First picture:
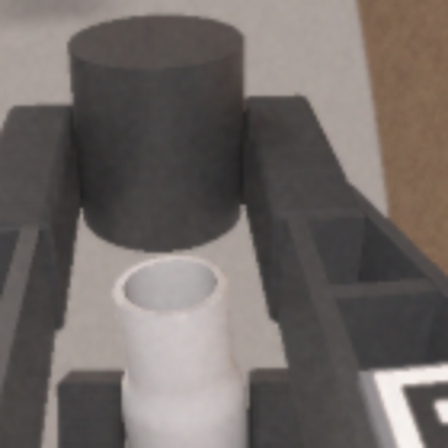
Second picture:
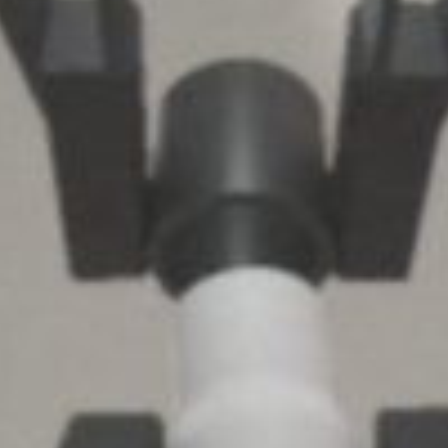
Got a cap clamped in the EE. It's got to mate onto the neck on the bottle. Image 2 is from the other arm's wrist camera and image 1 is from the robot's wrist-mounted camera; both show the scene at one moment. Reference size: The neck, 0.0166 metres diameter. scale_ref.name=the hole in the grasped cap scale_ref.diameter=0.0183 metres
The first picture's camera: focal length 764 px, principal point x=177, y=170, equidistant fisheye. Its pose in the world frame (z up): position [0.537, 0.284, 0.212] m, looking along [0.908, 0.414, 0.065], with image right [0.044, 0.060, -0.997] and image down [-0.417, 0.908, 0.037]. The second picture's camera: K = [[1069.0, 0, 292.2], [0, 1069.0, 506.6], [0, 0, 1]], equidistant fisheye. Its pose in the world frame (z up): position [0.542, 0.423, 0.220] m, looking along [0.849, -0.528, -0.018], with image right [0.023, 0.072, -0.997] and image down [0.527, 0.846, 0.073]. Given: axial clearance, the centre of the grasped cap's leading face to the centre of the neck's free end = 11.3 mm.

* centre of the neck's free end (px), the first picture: x=170, y=284
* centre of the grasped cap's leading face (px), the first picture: x=162, y=209
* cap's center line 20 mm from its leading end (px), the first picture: x=157, y=74
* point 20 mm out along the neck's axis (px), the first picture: x=155, y=157
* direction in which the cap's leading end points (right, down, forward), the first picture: [0.02, 0.89, 0.46]
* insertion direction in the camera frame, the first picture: [0.09, 0.91, 0.41]
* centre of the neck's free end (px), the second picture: x=247, y=320
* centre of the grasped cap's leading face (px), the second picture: x=240, y=260
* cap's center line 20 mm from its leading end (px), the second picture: x=239, y=147
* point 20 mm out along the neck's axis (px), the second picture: x=235, y=200
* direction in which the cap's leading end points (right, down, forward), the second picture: [0.03, 0.87, -0.48]
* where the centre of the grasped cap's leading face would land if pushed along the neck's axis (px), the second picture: x=247, y=331
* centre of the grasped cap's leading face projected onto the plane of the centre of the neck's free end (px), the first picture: x=170, y=277
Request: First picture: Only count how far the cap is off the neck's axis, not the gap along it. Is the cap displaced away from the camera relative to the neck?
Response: Yes
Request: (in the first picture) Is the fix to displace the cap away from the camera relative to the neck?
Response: No
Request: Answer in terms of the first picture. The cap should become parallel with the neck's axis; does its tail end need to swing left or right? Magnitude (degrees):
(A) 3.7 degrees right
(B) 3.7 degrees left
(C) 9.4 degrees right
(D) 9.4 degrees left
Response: B
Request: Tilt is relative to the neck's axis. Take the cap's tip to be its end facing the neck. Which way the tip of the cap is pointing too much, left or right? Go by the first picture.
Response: It points too much to the left.
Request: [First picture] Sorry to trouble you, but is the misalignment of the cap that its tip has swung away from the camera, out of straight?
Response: Yes
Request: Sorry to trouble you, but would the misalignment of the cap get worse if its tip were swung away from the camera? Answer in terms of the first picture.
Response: Yes
